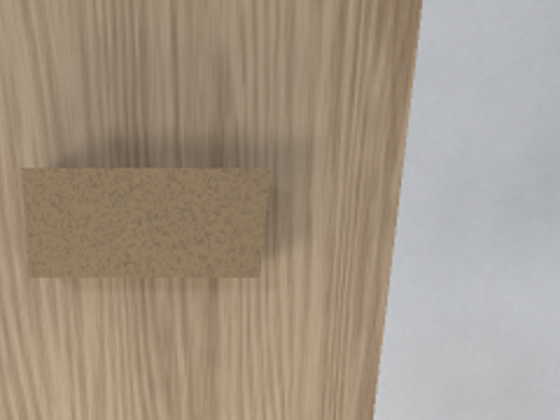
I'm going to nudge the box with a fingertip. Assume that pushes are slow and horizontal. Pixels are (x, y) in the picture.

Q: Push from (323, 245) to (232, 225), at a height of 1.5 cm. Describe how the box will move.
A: It slides along with almost no turn.
